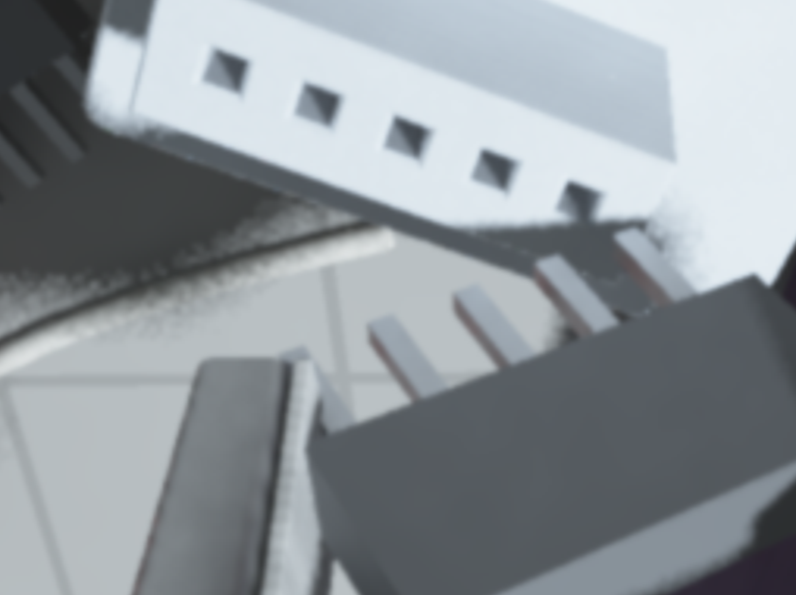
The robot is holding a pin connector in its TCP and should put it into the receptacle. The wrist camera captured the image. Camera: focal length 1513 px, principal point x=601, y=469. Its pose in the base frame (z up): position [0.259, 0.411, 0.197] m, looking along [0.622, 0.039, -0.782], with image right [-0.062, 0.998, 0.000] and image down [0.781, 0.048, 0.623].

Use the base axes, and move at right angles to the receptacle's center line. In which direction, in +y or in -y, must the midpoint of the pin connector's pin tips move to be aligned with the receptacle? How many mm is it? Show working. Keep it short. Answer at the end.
Move right ≈ -7.4 mm, along [0.16, 0.99, 0.00]
Move away from the camera ≈ -8.7 mm, along [0.99, -0.16, 0.00]
y: -7.4 × 0.99 + -8.7 × -0.16 = -5.9 mm
Final answer: 5.9 mm -y
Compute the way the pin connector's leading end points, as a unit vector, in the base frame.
[-0.13, -0.53, -0.84]
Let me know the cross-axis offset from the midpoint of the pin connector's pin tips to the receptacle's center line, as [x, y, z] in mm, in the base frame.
[-9.8, -5.9, 0.0]
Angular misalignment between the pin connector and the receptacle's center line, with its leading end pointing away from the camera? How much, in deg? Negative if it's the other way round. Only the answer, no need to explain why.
-3
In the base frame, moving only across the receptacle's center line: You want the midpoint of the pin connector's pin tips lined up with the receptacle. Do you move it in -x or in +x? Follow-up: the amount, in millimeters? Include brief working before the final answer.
Move right ≈ -7.4 mm, along [0.16, 0.99, 0.00]
Move away from the camera ≈ -8.7 mm, along [0.99, -0.16, 0.00]
x: -7.4 × 0.16 + -8.7 × 0.99 = -9.8 mm
Final answer: 9.8 mm -x
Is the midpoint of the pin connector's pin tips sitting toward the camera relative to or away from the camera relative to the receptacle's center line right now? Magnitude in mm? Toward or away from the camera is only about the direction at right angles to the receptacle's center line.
8.7 mm away
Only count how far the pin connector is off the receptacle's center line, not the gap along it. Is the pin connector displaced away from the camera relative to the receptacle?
Yes
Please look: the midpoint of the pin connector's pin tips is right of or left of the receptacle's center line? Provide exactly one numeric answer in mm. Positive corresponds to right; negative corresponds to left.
+7.4
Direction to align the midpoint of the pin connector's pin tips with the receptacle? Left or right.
left
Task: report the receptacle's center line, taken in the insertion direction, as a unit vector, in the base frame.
[0.00, 0.00, -1.00]
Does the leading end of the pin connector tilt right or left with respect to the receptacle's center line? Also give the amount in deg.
33 deg left
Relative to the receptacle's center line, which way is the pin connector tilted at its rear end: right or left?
right
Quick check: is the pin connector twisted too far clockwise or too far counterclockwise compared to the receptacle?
counterclockwise
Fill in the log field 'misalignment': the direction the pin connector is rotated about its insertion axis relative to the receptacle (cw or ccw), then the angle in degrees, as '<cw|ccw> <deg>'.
ccw 23
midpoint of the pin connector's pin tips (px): x=465, y=298
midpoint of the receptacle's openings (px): x=405, y=140
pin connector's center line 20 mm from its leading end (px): x=586, y=447
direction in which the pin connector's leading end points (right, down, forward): [-0.52, -0.65, 0.56]
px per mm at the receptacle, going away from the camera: 10.5
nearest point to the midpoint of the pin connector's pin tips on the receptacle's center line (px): x=393, y=192
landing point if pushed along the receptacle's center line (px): x=472, y=243
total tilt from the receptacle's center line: 33 deg
